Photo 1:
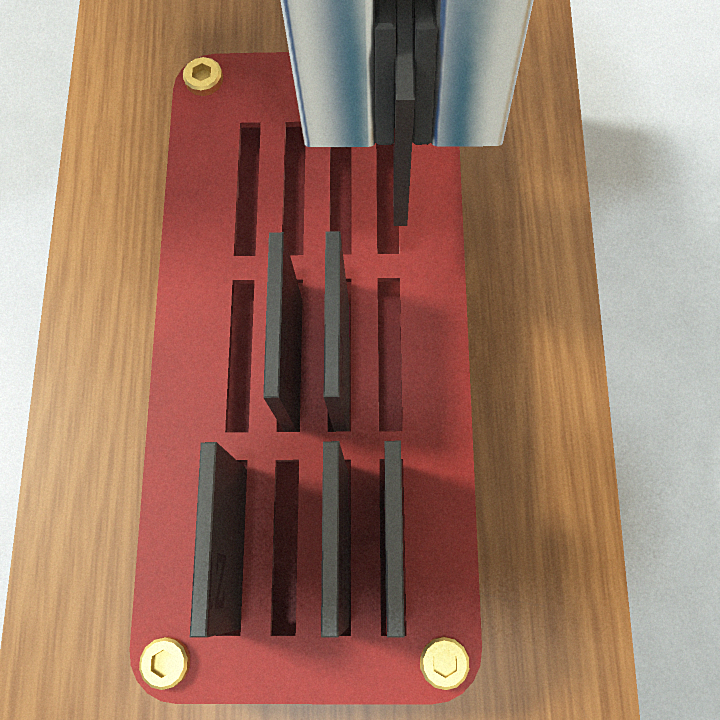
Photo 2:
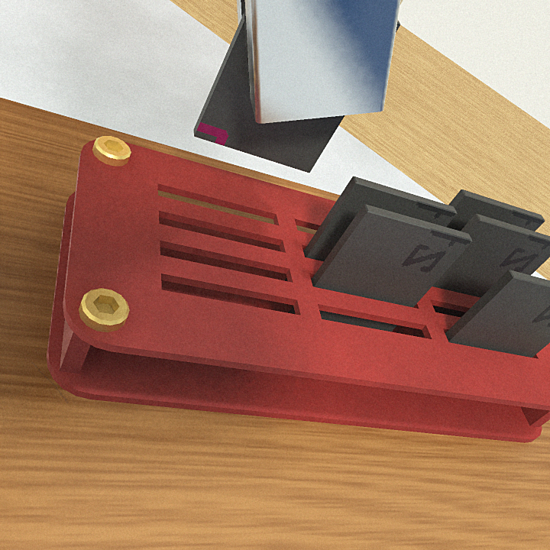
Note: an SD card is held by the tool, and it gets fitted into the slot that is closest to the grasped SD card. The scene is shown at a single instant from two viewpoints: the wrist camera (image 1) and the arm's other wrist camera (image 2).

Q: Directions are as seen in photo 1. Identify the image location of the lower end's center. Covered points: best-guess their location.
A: (400, 155)

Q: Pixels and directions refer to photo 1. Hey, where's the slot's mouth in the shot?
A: (387, 185)

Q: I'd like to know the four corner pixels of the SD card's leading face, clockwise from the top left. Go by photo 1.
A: (393, 88), (406, 88), (407, 226), (393, 226)

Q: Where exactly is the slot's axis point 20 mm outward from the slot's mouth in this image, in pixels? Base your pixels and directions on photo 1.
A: (388, 116)

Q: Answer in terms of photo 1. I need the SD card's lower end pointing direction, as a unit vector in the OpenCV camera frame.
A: [0.03, 0.28, 0.96]

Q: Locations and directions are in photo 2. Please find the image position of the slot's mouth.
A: (220, 205)

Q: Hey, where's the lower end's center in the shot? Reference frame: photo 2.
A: (253, 152)

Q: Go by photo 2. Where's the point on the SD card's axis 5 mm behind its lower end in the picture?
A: (264, 131)

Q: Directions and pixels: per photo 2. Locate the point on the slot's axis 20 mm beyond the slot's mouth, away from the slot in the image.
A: (261, 122)

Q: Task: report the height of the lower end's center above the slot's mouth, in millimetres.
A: 12.4 mm

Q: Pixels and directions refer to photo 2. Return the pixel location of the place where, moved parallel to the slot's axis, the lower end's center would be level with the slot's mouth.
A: (228, 201)

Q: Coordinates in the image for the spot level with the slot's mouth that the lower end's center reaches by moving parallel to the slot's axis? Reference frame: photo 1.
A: (398, 195)

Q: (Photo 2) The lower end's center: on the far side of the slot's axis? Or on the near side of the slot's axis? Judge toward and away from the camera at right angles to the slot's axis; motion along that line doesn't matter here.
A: Far side

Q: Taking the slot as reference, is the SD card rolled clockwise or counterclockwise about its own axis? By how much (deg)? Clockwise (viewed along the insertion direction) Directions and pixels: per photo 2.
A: Clockwise, 1°

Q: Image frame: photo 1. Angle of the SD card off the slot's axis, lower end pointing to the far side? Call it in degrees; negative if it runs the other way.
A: 1
